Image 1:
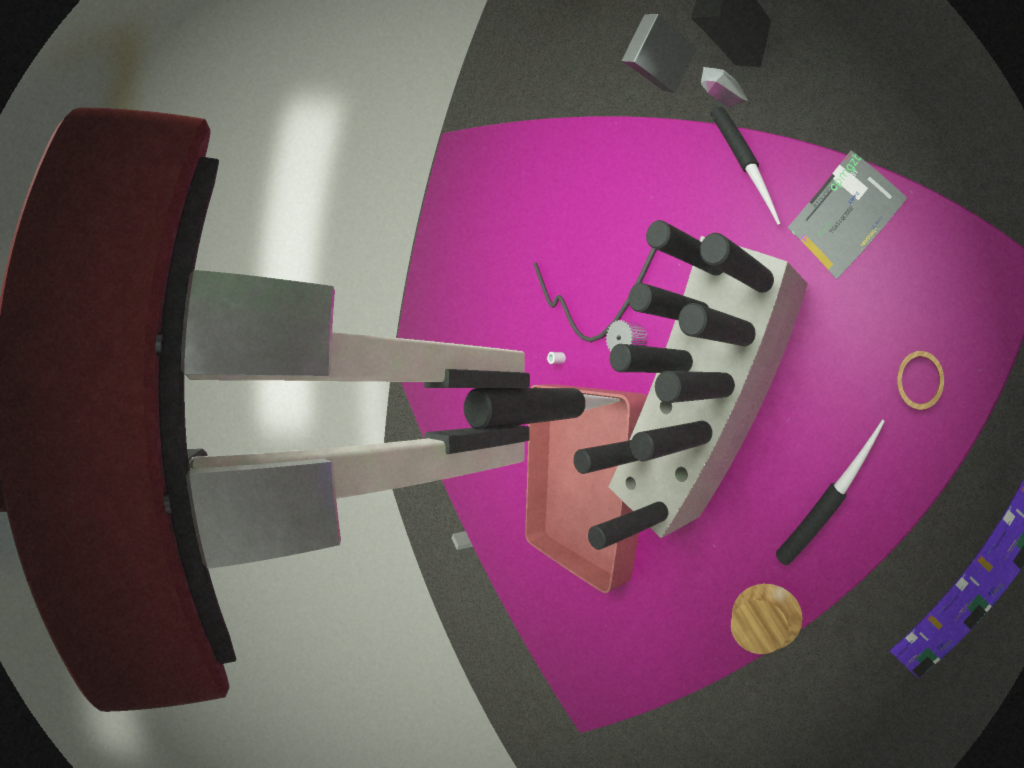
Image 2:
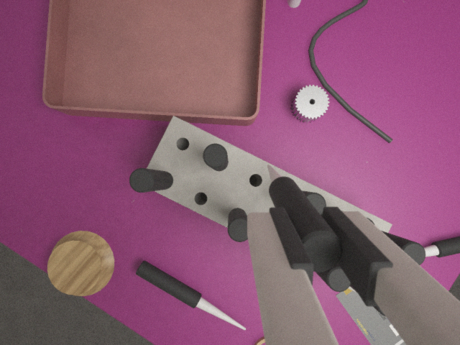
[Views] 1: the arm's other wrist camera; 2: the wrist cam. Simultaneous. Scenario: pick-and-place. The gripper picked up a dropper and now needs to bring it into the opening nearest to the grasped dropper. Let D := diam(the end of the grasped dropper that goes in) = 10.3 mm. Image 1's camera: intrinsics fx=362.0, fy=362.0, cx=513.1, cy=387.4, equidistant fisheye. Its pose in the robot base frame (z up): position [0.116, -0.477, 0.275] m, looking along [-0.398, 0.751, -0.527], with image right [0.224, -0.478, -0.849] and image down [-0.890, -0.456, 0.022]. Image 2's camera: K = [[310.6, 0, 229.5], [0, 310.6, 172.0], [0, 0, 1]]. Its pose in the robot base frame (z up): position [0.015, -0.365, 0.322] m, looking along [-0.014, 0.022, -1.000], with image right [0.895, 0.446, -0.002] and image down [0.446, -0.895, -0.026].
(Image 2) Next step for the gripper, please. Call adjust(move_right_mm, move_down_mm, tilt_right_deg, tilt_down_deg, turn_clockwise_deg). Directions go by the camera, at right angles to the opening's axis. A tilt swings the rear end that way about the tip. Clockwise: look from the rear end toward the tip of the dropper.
adjust(-6.0, 10.3, -1, -16, 0)
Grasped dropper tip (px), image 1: (618, 400)
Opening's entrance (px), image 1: (665, 406)
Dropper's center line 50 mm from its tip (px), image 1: (578, 402)
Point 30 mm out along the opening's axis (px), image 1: (640, 409)
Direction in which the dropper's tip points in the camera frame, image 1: [0.66, 0.00, 0.75]
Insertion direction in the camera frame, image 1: [0.85, -0.02, 0.53]
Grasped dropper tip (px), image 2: (268, 165)
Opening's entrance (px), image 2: (255, 180)
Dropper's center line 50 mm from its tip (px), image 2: (281, 187)
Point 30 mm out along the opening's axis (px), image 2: (258, 180)
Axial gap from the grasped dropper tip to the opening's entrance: 40 mm
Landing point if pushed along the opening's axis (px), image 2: (262, 168)
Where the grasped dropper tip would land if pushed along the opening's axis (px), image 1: (654, 397)
